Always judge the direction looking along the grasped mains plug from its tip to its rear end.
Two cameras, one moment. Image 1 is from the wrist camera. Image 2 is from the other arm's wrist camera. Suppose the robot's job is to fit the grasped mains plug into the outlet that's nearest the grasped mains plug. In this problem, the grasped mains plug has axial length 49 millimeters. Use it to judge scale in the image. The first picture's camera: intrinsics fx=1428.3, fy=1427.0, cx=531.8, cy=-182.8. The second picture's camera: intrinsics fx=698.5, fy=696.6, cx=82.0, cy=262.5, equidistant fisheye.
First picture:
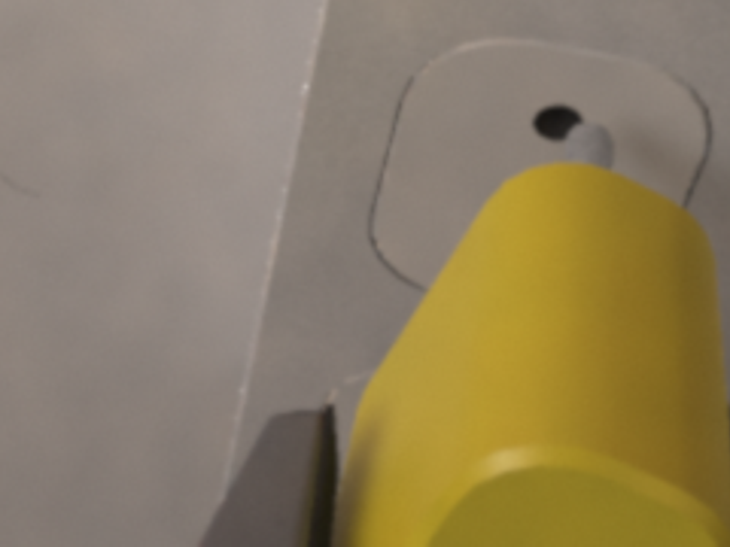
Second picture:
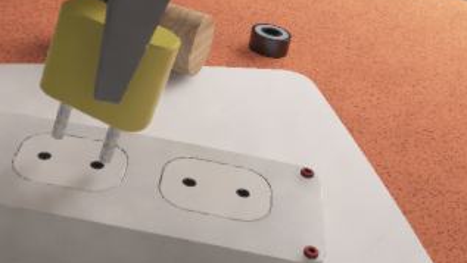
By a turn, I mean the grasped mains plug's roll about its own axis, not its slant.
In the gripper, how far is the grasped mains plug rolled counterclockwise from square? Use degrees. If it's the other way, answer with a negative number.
28
